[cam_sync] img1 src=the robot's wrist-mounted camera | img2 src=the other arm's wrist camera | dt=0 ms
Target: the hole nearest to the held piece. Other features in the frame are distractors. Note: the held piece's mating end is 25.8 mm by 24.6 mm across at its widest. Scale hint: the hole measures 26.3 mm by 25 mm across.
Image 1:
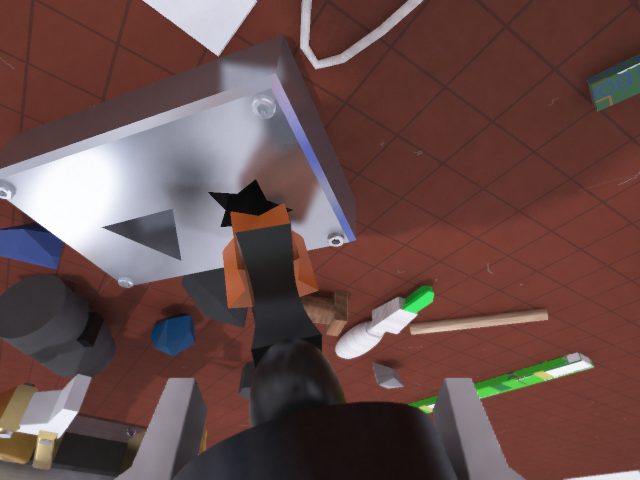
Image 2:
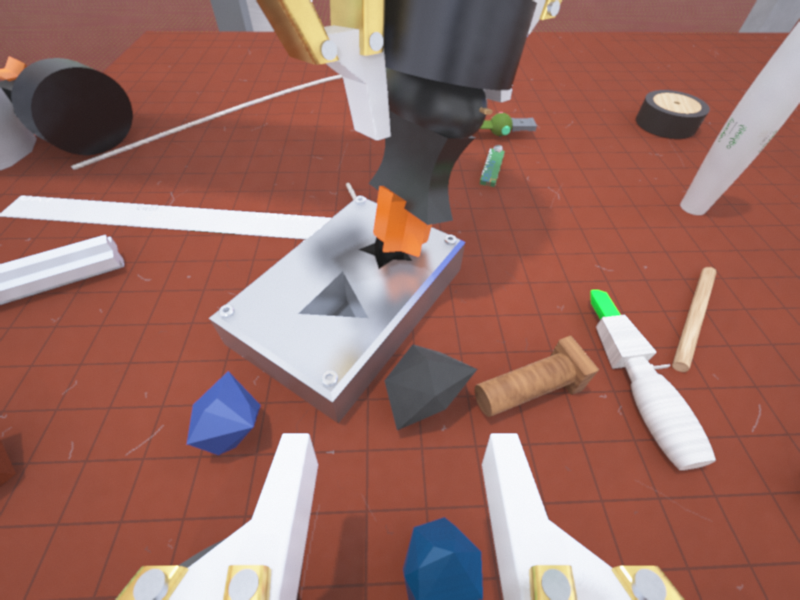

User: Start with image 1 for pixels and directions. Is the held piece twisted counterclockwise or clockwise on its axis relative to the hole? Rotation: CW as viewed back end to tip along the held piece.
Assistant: clockwise
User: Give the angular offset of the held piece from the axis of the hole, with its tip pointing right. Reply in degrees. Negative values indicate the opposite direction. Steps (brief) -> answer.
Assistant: Tip at (261, 232)
50 mm back along its center line: (291, 380)
If it were straight, that would be at (235, 395)
The difference has a component of 50.7 px right
At about 4.3 px/mm, that's 50.7 / 4.3 = 11.8 mm
Its back end leans asin(11.8 / 50) = 14° that way, so its tip points left
Final answer: -14
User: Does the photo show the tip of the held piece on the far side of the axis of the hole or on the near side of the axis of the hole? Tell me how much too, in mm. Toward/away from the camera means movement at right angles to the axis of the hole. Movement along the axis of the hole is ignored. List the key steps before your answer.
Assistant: Image 1: tip at (261, 232), hole at (249, 210)
Image 2: tip at (400, 243), hole at (387, 249)
Let g be the gap along the axis, d the offset away from image 1's camera, and s the offset to the right in image 1
s ≈ 4.9 mm
In image 1 it looks 6.2 mm out along the axis: 0.75 g + 0.66 d - 0.02 s = 6.2
In image 2 it looks 2.7 mm out along the axis: 0.73 g - 0.64 d + 0.24 s = 2.7
Solving: g = 5.2 mm, d = 3.6 mm
Final answer: 3.6 mm to the far side
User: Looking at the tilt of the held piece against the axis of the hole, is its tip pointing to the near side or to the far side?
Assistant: far side
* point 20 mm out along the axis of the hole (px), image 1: (239, 262)
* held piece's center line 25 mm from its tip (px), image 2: (410, 190)
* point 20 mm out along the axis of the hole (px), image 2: (387, 214)
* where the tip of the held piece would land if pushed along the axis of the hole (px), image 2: (400, 251)
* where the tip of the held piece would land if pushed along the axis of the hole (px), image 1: (263, 220)
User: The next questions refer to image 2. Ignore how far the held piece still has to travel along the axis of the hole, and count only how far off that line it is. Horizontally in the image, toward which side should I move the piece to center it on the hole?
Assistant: The left.
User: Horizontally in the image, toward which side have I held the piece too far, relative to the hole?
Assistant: The right.
